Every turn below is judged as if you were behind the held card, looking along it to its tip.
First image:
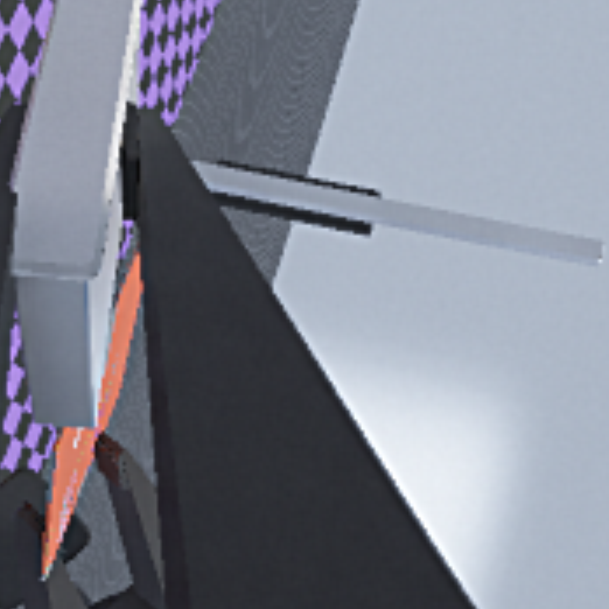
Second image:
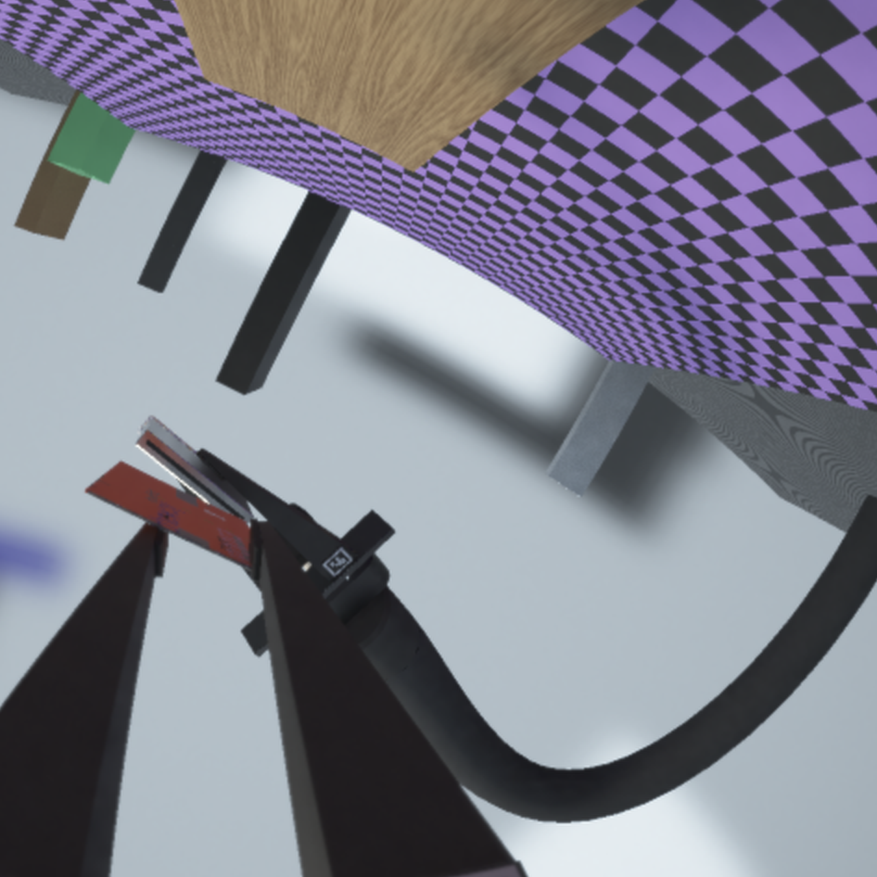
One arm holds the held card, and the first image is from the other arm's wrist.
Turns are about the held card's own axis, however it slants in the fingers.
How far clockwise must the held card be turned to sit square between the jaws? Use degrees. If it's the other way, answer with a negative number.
-24
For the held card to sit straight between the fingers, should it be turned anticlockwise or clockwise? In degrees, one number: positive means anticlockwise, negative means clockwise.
24
